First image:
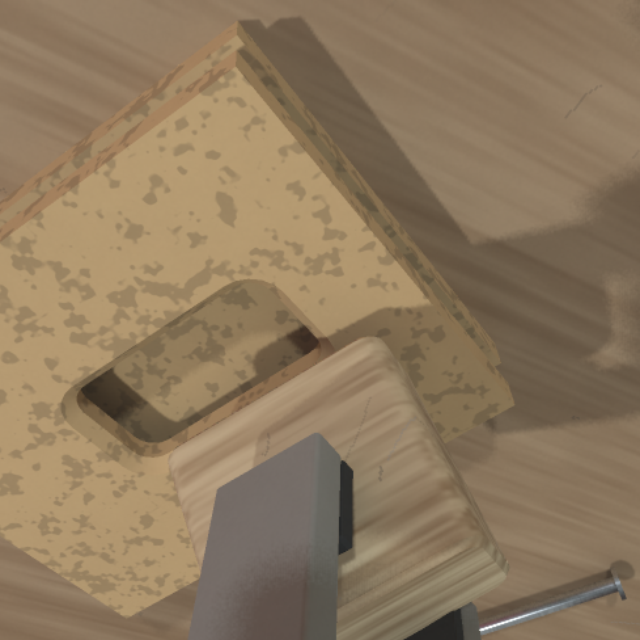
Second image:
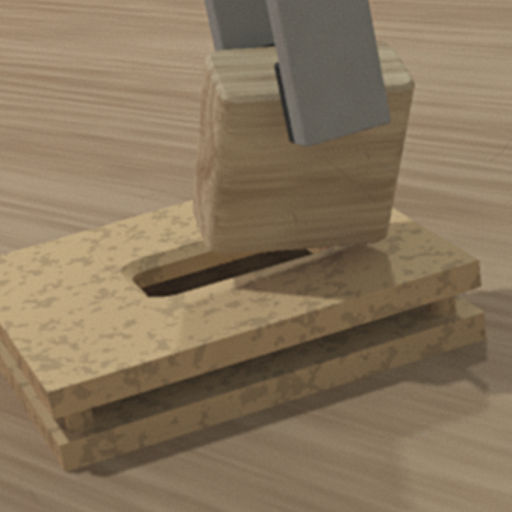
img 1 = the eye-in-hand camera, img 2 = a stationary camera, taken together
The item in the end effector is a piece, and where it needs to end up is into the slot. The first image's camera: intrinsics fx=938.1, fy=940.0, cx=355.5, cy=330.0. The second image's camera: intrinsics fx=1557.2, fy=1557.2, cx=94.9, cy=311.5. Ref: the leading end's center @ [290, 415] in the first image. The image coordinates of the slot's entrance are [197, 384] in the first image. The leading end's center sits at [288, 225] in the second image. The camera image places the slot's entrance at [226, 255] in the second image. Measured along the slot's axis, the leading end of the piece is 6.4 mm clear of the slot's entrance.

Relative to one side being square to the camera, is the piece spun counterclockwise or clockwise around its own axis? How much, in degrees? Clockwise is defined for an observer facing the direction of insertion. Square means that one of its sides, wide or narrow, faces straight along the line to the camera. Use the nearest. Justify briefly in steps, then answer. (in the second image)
Across its leading end, its midline runs from [203, 231] to [373, 218]
Square to the camera, that would run from [201, 214] to [377, 235]
So it's rolled about 20° counterclockwise
Answer: counterclockwise, 20 deg
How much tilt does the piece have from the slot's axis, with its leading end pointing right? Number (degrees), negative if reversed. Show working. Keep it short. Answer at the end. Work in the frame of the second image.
Leading end at [288, 225]
10 mm back along its center line: [294, 181]
If it were straight, that would be at [281, 176]
The difference has a component of 11.5 px right
At about 5.37 px/mm, that's 11.5 / 5.37 = 2.1 mm
Its tail end leans asin(2.1 / 10) = 12° that way, so its leading end points left
Answer: -12
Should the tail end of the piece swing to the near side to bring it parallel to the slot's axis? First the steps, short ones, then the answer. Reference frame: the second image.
If it were straight, the piece would be seen about 69° from end-on
It's seen about 54° from end-on
Its tail end leans 69 - 54 = 15° to the near side, so its leading end points to the far side
Answer: no
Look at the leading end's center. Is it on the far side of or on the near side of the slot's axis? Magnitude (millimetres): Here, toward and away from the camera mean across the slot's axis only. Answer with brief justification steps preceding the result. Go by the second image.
The second image: leading end at [288, 225], slot at [226, 255]
The first image: leading end at [290, 415], slot at [197, 384]
Let g be the gap along the axis, d the offset away from the second image's camera, and s the offset to the right in the second image
s ≈ 12.7 mm
In the second image it looks 3.8 mm out along the axis: 0.93 g + 0.38 d - 0.01 s = 3.8
In the first image it looks 3.7 mm out along the axis: 0.65 g - 0.69 d - 0.32 s = 3.7
Solving: g = 6.4 mm, d = -5.3 mm
Answer: near side, 5.3 mm
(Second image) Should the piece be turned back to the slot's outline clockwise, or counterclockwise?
counterclockwise
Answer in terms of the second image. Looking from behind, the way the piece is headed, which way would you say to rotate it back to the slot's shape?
Counterclockwise.
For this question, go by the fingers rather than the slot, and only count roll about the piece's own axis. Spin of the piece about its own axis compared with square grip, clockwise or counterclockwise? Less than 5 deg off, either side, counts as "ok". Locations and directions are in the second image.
clockwise
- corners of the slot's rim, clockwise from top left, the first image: [63, 406], [254, 281], [332, 362], [148, 473]
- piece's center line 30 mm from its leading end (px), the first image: [364, 595]
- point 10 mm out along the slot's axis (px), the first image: [194, 430]
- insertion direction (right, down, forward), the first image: [-0.09, -0.60, 0.79]
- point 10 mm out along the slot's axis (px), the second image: [219, 208]
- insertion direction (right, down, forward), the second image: [0.18, 0.90, 0.40]
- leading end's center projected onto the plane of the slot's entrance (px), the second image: [293, 255]
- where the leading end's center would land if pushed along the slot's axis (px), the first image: [288, 387]
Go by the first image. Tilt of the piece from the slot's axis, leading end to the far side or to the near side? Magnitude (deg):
near side, 10 deg
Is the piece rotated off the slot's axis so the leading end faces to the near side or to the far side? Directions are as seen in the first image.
near side
